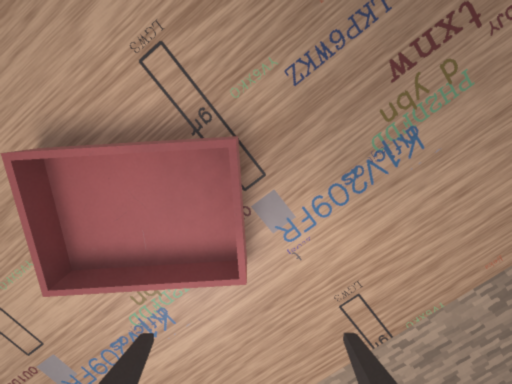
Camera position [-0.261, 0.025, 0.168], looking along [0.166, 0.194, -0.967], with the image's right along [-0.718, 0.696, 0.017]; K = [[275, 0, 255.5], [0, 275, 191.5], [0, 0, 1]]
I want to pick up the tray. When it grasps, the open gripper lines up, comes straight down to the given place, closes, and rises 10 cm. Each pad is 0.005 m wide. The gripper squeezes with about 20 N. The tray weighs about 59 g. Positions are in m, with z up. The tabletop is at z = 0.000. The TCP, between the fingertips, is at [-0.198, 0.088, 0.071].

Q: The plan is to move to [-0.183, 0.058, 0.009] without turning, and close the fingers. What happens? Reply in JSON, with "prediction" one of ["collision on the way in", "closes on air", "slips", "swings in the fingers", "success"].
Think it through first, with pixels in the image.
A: Open fingertips: [135, 246] and [262, 247]
Their height above the table: 0.009 m
Way in: clear.
The fingers overlap it by 0.017 m from their tips.
Width at the pads: 0.003 m
Once gripped, the pads press on it head-on.
Weight: about 59 g
Center of mass: [144, 213], 0.064 m horizontally from the middle of where it's gripped
The pads can hold that.
Answer: {"prediction": "success"}
